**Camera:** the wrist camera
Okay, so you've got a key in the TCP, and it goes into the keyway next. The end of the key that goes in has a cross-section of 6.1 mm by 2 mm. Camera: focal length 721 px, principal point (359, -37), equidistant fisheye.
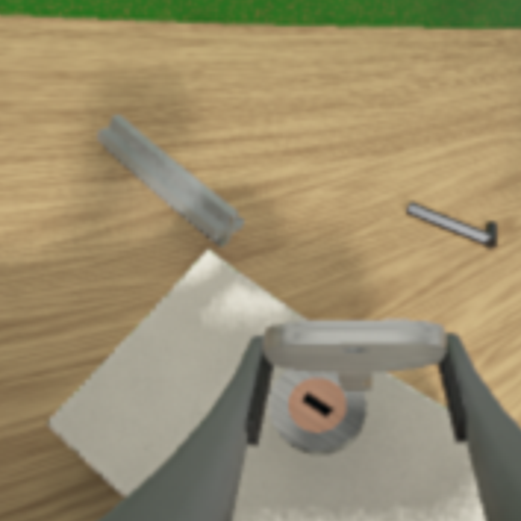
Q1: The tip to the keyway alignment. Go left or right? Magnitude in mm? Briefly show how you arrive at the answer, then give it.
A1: Tip at (357, 386), keyway at (317, 404)
Gap along the axis ≈ 10.3 mm
Pushed straight in, it lands at (357, 396)
Its miss has a component of 39.6 px right
Scale that way ≈ 4.84 px/mm
Offset = 39.6 / 4.84 = 8.2 mm
=> 8.2 mm left

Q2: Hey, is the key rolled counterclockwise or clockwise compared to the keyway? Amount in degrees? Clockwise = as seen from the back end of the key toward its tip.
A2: 36 deg counterclockwise

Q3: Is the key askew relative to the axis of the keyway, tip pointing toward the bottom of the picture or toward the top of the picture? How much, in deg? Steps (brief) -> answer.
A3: Tip at (357, 386)
50 mm back along its center line: (354, 339)
If it were straight, that would be at (357, 311)
The difference has a component of 27.4 px toward the bottom of the picture
At about 6.92 px/mm, that's 27.4 / 6.92 = 4.0 mm
Its back end leans asin(4.0 / 50) = 5° that way, so its tip points toward the top of the picture
=> 5 deg up

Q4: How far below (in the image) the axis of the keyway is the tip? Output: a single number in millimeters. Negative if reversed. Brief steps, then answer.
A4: Tip at (357, 386), keyway at (317, 404)
Gap along the axis ≈ 10.3 mm
Pushed straight in, it lands at (357, 396)
Its miss has a component of 8.7 px toward the top of the picture
Scale that way ≈ 4.46 px/mm
Offset = 8.7 / 4.46 = 2.0 mm
=> -2.0

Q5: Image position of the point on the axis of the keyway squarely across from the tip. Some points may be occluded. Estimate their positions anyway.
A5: (314, 395)
